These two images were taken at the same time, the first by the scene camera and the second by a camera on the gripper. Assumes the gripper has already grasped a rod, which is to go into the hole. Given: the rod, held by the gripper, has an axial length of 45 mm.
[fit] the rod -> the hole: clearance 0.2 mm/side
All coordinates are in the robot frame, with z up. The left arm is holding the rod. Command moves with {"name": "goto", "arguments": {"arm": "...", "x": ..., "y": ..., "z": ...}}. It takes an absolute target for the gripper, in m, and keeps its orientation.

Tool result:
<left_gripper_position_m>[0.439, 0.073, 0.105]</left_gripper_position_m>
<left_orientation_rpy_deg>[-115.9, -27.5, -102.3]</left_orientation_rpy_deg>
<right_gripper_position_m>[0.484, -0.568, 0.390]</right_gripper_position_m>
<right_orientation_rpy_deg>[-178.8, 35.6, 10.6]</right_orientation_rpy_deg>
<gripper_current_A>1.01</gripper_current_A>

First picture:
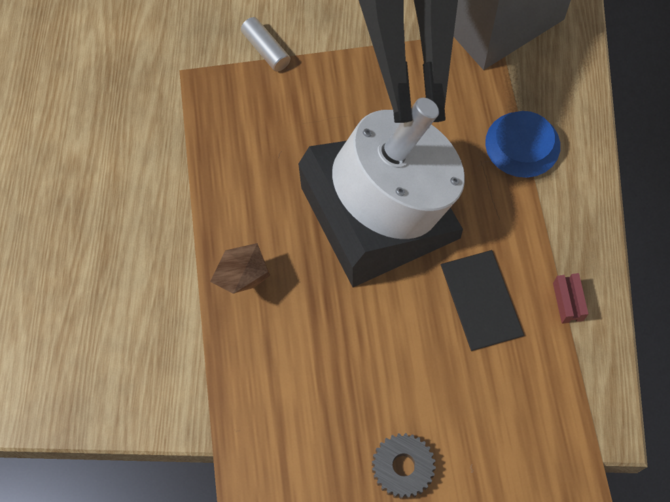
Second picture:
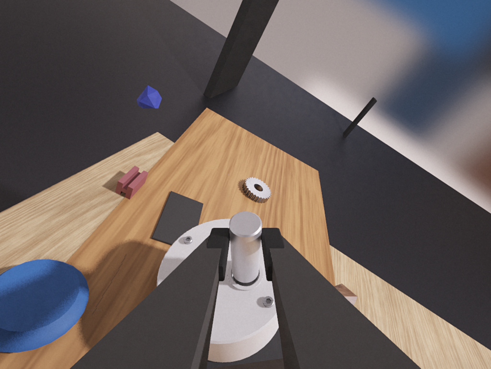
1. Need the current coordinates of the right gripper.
[0.484, -0.568, 0.390]
